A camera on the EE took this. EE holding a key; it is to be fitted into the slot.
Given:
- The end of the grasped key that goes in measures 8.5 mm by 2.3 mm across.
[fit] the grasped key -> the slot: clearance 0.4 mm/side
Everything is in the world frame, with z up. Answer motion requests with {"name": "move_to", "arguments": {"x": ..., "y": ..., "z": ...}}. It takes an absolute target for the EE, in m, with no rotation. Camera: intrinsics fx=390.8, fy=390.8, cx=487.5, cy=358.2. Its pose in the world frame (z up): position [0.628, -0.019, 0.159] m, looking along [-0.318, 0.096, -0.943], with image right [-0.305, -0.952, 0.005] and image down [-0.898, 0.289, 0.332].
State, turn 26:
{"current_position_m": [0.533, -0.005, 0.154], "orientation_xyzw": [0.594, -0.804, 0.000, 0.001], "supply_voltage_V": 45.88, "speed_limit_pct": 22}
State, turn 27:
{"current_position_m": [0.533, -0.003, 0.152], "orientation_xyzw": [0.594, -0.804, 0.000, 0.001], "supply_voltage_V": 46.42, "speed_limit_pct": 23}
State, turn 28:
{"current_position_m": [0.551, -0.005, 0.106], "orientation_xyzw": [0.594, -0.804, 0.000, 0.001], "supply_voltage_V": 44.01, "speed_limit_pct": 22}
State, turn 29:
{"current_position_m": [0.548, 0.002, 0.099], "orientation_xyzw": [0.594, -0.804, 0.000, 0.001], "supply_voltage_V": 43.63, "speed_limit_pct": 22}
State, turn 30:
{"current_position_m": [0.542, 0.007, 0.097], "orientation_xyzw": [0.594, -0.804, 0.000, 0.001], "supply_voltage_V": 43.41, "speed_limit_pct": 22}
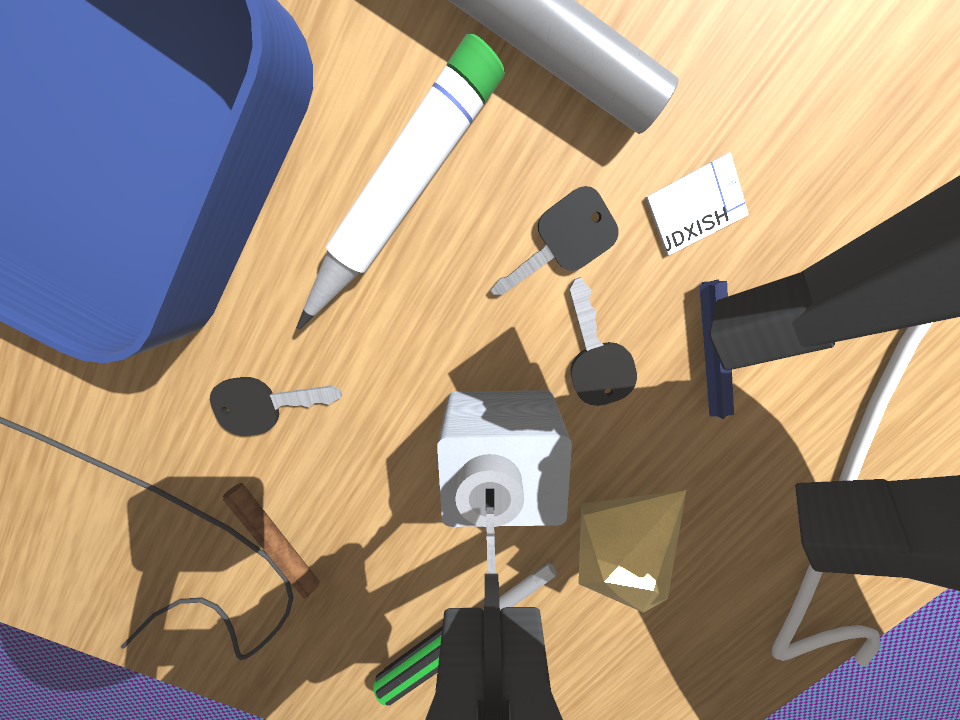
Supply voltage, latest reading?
43.41 V
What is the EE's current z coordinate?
0.097
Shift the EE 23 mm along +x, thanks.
{"name": "move_to", "arguments": {"x": 0.565, "y": 0.007, "z": 0.097}}
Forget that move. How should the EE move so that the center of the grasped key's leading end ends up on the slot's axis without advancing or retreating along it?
{"name": "move_to", "arguments": {"x": 0.542, "y": 0.007, "z": 0.097}}
